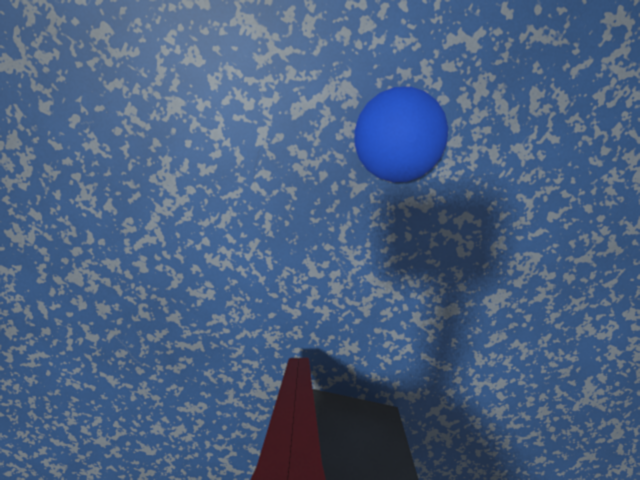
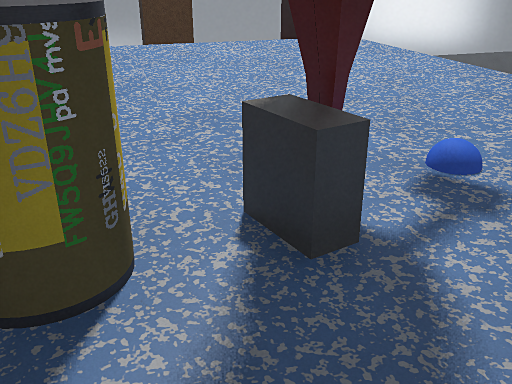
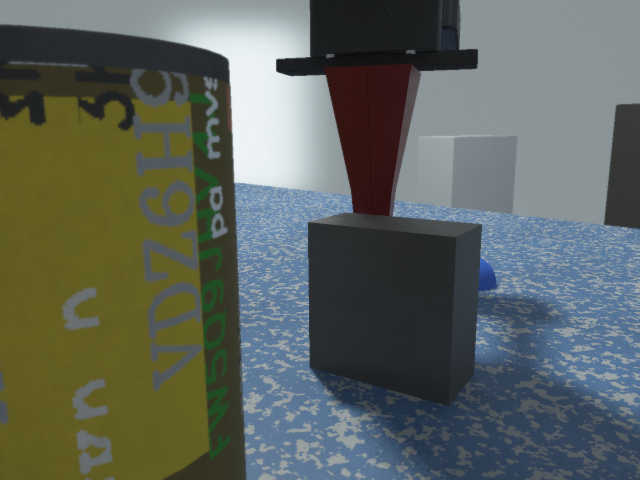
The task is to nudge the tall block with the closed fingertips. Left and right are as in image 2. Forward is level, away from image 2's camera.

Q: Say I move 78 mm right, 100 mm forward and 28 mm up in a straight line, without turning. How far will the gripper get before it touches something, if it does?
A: All the way
